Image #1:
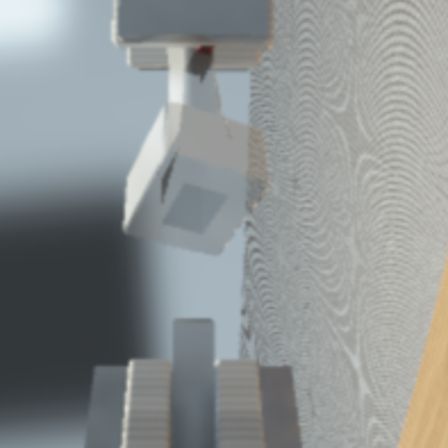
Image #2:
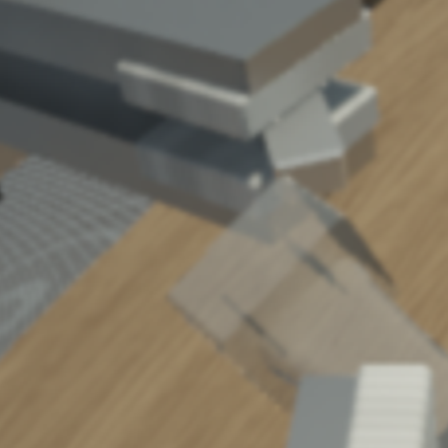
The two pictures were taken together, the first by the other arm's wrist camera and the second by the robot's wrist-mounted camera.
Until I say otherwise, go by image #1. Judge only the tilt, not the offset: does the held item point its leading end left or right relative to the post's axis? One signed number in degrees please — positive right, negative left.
+0.6
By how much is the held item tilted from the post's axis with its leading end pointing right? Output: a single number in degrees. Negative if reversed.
+0.6
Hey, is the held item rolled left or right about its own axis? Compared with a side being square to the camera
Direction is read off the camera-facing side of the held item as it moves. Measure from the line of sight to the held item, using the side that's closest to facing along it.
right
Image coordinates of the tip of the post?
(193, 321)
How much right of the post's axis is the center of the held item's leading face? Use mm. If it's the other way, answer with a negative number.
+0.1
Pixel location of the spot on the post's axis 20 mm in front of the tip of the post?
(193, 190)
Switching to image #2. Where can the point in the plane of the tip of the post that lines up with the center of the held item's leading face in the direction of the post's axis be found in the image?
(236, 197)
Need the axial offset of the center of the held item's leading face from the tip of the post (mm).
14.2 mm
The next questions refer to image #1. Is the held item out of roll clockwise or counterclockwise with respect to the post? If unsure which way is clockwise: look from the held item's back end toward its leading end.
counterclockwise
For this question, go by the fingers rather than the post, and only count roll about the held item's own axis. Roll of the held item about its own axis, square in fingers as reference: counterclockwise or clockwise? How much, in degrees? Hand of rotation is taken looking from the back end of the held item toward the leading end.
counterclockwise, 23.6 degrees
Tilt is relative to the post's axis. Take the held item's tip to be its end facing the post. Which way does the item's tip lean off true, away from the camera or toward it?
Toward
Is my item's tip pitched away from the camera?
No.
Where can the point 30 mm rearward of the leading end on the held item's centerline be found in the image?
(192, 78)
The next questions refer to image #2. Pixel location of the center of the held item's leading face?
(255, 272)
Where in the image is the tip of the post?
(312, 179)
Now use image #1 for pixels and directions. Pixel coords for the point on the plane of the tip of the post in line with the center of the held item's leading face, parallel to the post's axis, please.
(194, 312)
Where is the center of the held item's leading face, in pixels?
(194, 209)
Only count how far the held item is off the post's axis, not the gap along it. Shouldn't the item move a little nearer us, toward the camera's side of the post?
No
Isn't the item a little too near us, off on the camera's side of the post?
Yes
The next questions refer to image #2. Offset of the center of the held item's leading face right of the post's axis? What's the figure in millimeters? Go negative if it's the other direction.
-8.9
